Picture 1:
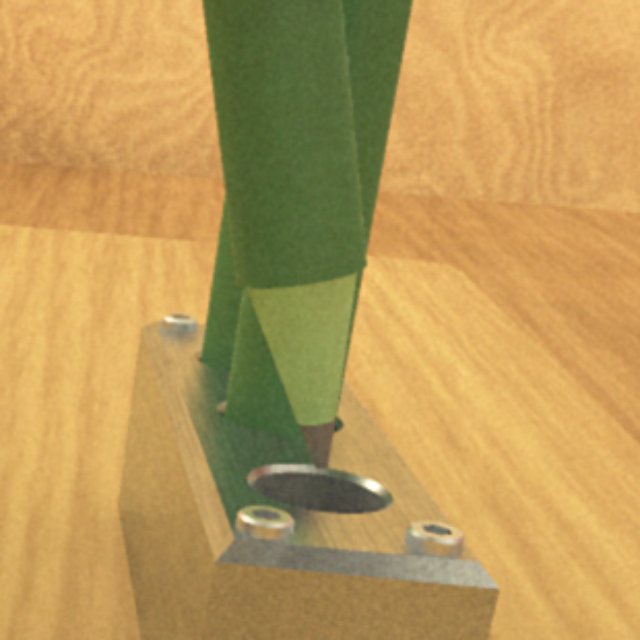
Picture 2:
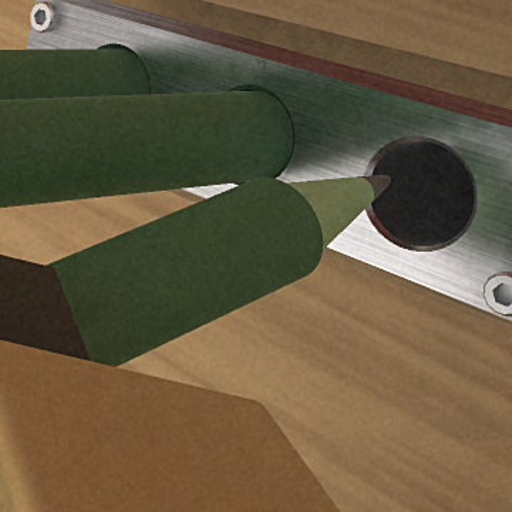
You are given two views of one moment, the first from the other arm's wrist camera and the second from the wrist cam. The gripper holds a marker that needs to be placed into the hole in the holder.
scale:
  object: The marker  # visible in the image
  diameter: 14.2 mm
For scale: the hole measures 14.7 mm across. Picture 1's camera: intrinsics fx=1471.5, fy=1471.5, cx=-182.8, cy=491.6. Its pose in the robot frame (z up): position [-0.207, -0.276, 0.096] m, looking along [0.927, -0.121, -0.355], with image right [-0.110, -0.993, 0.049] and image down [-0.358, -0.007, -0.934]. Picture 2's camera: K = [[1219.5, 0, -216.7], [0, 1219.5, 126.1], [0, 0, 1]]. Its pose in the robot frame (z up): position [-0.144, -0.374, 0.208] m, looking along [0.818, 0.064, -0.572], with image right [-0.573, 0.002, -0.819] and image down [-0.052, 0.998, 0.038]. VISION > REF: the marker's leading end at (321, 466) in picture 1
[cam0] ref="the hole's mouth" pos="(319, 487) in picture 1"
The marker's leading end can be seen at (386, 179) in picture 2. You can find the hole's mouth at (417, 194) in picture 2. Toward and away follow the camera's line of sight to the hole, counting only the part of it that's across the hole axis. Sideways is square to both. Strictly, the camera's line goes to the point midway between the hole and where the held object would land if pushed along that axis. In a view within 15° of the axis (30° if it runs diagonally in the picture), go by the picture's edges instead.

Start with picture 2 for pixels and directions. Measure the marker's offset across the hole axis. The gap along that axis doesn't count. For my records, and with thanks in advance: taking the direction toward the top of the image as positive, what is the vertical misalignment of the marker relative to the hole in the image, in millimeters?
+3 mm

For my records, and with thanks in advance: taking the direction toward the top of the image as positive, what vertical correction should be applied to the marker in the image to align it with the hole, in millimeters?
-3 mm

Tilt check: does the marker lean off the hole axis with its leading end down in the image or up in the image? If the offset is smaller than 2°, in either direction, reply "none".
up

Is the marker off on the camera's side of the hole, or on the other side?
the other side

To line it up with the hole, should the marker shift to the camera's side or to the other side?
the camera's side

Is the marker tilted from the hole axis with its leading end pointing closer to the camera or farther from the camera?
closer

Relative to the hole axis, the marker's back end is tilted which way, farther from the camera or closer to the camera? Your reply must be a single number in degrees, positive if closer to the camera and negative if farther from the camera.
-9
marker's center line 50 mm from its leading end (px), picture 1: (274, 29)
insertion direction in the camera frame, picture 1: [-0.05, 0.93, 0.35]
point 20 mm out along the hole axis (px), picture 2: (337, 204)
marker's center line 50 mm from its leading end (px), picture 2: (128, 294)
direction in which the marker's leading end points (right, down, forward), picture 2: [0.86, -0.26, 0.45]
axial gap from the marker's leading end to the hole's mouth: 1 mm
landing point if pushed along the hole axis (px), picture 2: (391, 179)
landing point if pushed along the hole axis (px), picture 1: (319, 476)
